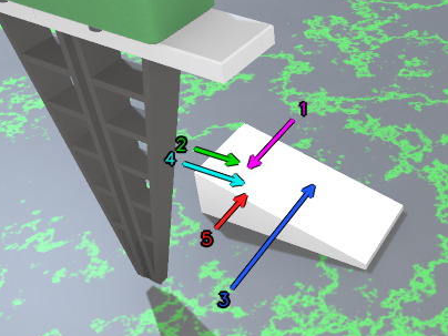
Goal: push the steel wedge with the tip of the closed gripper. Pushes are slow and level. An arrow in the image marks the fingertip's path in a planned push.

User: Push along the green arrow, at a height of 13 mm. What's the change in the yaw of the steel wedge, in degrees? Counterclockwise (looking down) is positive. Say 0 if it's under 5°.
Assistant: 0
